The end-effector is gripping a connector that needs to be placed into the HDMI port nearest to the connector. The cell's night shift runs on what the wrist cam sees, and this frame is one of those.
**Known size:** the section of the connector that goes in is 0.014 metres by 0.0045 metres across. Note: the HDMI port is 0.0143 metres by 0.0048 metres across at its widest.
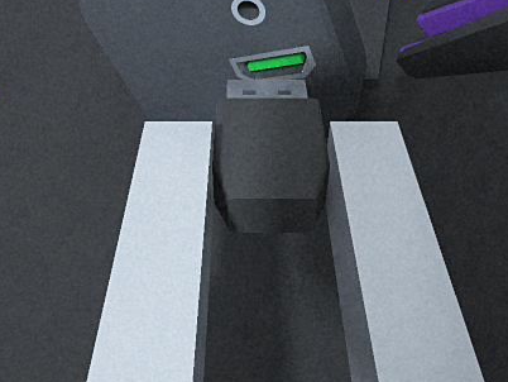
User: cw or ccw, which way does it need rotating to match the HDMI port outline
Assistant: ccw

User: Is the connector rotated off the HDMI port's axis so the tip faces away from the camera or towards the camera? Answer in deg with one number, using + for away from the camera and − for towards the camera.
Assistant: +10

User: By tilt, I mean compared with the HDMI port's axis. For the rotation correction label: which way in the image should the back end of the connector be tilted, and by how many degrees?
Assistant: Left, 13°

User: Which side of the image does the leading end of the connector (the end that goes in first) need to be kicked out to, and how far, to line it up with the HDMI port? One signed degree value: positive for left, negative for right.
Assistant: -13°
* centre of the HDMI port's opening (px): (273, 66)
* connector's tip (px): (265, 88)
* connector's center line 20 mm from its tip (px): (269, 164)
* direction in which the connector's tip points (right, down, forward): [0.00, -0.61, 0.79]
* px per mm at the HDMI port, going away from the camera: 4.0
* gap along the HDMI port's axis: 6 mm
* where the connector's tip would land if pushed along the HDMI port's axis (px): (273, 66)
